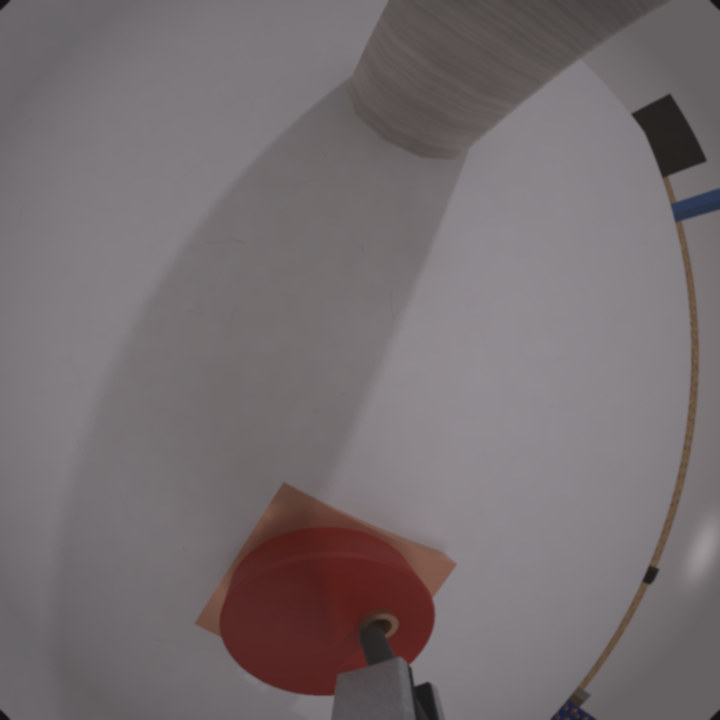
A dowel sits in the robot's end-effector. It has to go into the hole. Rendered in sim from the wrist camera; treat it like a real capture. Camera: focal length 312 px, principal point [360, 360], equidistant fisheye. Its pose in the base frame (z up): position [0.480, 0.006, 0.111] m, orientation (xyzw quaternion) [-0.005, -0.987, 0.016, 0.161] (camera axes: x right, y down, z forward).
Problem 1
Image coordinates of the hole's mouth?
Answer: [379, 627]

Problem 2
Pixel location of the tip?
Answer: [371, 636]

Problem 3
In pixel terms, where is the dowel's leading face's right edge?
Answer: [384, 632]

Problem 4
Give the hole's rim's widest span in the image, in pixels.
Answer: 27 px

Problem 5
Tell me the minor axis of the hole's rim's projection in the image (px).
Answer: 17 px

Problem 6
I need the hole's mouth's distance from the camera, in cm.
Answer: 12.4 cm

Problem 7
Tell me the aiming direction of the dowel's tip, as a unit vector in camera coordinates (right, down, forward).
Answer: [-0.17, 0.22, 0.96]

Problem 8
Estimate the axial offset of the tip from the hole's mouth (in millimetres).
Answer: 2.0 mm

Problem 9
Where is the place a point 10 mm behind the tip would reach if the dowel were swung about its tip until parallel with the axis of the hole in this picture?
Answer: [378, 654]

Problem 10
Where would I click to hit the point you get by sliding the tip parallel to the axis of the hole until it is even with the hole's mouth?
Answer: [370, 633]

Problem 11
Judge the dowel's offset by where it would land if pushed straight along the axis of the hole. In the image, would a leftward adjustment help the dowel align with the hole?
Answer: No

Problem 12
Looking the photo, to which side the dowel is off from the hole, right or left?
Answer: Left

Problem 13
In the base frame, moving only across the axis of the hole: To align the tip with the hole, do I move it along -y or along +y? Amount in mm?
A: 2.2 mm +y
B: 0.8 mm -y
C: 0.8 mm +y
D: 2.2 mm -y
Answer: D

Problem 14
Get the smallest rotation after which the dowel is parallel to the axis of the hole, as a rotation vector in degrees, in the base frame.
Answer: [-6, -1, 1]

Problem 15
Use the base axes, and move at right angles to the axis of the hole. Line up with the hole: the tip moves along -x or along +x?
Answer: -x

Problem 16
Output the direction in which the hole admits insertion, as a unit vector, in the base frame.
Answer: [-0.12, 0.08, -0.99]

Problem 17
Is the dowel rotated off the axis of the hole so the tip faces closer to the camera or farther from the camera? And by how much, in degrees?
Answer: Farther, 6 deg

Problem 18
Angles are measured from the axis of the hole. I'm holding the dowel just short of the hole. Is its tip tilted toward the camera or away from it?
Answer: Away from the camera.

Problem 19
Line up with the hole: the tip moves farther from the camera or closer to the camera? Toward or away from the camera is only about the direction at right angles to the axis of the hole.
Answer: Closer

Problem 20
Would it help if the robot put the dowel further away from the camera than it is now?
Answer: No
